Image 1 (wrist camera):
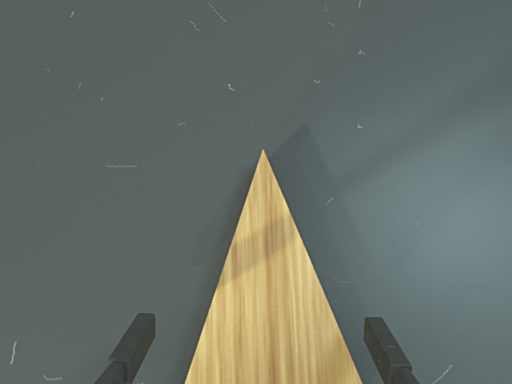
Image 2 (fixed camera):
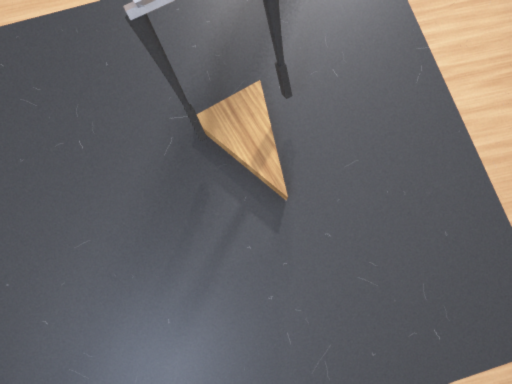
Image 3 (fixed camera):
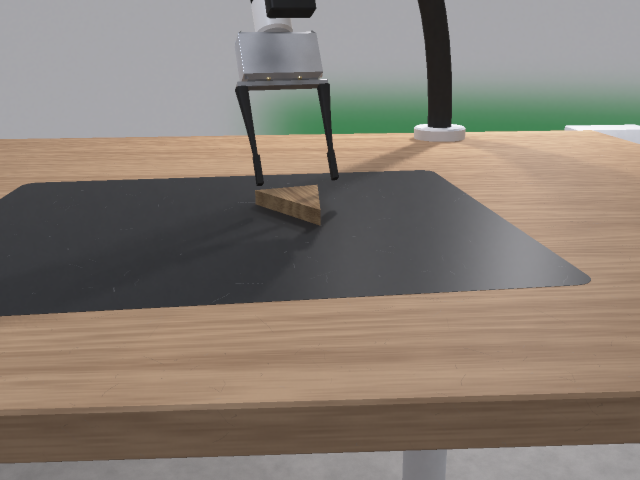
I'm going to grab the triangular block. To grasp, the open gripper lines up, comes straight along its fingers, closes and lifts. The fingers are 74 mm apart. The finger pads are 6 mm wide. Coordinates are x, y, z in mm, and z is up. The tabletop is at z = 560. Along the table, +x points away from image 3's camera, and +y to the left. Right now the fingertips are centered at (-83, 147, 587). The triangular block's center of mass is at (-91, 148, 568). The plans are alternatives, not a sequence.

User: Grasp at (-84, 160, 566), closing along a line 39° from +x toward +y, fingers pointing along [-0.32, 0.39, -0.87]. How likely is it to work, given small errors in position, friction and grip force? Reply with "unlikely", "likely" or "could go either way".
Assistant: unlikely

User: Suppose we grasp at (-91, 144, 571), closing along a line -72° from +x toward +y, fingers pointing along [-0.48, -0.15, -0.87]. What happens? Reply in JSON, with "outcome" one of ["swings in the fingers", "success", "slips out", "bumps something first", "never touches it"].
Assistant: {"outcome": "success"}

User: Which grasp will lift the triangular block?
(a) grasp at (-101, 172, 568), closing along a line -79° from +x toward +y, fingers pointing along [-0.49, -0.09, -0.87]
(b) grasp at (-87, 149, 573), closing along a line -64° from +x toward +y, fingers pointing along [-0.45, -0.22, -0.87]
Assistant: (b)

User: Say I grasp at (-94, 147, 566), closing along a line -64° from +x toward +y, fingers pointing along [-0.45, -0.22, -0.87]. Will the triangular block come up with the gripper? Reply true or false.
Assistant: true

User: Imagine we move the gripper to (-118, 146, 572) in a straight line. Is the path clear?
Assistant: Yes.

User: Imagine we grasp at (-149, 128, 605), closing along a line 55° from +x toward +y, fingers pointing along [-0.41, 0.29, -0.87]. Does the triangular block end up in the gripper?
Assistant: No.
